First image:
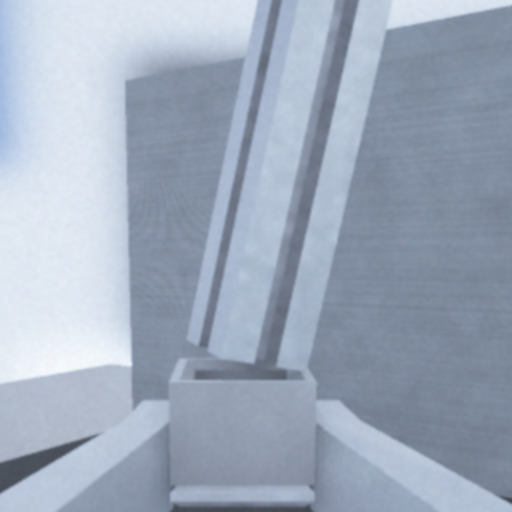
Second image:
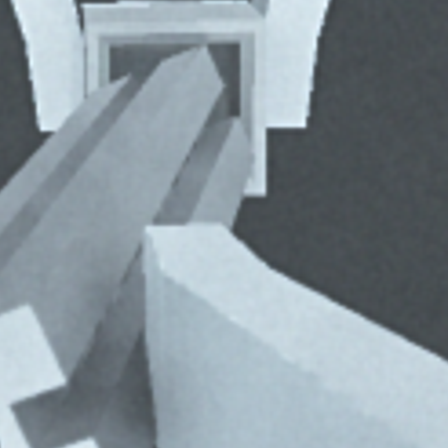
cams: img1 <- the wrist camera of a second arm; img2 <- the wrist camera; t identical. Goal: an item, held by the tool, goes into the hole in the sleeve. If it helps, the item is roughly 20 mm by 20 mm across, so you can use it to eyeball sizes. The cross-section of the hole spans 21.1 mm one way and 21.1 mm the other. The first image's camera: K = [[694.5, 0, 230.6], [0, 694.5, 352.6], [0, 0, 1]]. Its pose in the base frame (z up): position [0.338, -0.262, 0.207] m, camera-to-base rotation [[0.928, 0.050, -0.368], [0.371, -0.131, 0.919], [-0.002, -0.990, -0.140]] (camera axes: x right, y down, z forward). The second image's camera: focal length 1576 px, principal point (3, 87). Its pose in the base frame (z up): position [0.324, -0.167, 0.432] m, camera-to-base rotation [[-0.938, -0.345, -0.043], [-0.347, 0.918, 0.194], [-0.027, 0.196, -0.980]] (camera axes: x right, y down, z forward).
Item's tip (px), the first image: (244, 354)
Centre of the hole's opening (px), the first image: (241, 369)
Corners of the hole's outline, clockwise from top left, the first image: (195, 361), (286, 361), (294, 378), (189, 378)
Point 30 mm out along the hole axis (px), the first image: (241, 227)
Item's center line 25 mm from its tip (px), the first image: (269, 241)
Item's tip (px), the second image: (173, 124)
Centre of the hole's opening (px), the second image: (176, 109)
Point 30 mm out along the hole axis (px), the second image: (192, 151)
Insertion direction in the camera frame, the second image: [0.03, -0.18, 0.98]
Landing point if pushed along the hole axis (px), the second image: (171, 120)
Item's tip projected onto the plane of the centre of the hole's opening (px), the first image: (244, 367)
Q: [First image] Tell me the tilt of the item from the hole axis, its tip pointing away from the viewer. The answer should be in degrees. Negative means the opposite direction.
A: -1.4
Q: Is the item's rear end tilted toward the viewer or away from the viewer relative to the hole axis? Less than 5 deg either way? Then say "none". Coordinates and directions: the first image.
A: none
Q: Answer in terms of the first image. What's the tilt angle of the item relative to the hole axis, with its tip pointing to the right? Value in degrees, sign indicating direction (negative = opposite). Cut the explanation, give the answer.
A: -12.2
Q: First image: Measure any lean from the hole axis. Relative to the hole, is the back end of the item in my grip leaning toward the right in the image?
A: Yes
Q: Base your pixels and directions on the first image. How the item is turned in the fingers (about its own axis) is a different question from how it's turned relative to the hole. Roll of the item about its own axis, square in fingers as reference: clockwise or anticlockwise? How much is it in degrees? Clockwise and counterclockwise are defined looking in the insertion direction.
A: 24.3 deg anticlockwise
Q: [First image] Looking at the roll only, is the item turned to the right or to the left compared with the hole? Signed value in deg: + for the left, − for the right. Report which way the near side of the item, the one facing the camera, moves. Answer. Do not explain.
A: -24.1
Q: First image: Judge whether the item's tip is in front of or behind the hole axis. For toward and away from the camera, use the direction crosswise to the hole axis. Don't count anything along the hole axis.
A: Behind
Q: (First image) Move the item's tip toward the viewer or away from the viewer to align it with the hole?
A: Toward
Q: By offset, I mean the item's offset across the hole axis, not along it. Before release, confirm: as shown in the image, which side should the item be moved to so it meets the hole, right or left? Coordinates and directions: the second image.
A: Right
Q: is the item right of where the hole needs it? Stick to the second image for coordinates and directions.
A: no
